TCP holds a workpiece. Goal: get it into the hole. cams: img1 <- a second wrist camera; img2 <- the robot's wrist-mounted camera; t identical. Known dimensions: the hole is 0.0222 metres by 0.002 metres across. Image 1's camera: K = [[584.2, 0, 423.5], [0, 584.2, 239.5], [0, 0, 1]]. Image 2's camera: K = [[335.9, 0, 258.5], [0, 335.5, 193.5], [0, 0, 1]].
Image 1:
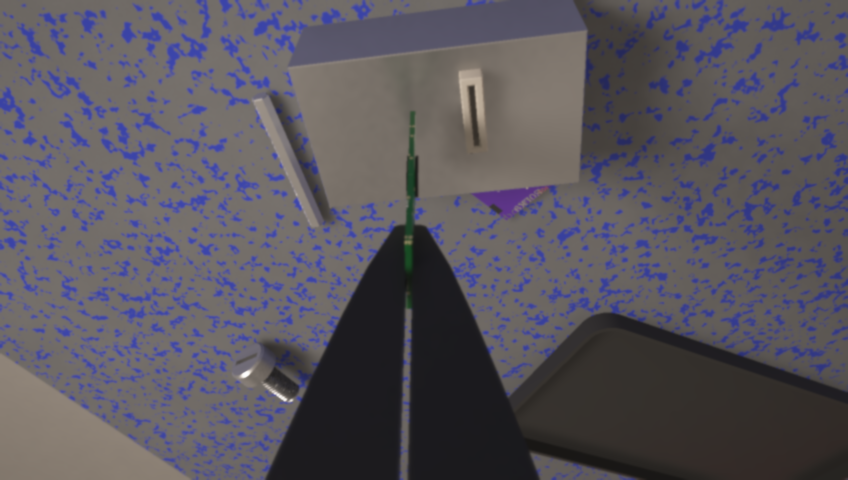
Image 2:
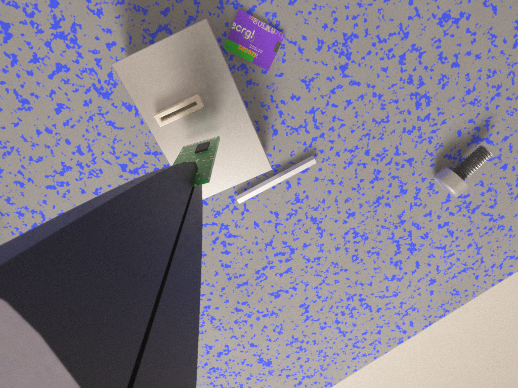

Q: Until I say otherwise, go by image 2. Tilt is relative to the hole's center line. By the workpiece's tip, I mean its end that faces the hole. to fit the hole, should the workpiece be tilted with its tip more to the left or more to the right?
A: left
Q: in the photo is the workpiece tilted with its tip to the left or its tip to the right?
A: right
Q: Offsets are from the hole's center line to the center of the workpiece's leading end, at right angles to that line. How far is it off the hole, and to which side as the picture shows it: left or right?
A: 11.9 mm to the right
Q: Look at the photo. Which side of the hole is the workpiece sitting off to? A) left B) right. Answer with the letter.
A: B
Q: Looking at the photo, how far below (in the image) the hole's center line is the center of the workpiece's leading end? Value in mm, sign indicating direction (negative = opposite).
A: 17.2
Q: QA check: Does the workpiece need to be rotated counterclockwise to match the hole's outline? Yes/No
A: Yes
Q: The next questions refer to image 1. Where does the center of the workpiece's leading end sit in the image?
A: [413, 141]
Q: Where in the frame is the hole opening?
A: [474, 117]
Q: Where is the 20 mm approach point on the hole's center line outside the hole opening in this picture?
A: [478, 152]
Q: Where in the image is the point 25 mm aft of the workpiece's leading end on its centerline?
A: [411, 183]
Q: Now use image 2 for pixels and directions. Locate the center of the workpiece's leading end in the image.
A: [201, 142]
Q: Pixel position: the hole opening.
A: [178, 111]
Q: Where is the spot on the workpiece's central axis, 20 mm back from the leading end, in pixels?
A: [197, 152]
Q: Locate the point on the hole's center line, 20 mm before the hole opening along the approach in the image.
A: [173, 118]
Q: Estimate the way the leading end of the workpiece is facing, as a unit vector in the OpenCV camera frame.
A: [-0.04, -0.42, 0.91]
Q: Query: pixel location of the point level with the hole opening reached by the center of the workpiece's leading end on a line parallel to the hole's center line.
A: [202, 140]
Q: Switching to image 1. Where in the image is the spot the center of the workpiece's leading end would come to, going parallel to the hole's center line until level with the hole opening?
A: [413, 135]
